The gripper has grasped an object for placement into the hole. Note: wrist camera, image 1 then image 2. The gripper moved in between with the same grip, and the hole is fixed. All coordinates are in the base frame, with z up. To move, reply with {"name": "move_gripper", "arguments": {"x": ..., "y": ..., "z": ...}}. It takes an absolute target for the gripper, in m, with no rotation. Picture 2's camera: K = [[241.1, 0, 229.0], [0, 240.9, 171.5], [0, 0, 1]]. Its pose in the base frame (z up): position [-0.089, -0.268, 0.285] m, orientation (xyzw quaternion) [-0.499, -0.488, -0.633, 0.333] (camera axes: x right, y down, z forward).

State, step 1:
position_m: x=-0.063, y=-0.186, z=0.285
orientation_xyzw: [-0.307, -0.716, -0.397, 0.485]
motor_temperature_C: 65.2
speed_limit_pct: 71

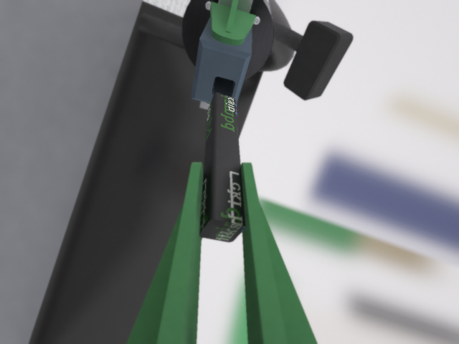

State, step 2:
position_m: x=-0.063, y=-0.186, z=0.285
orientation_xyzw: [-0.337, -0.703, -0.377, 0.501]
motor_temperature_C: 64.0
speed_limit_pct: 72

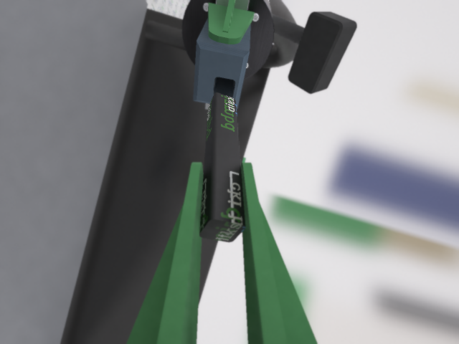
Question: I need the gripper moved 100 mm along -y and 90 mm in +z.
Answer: {"name": "move_gripper", "arguments": {"x": -0.063, "y": -0.286, "z": 0.375}}
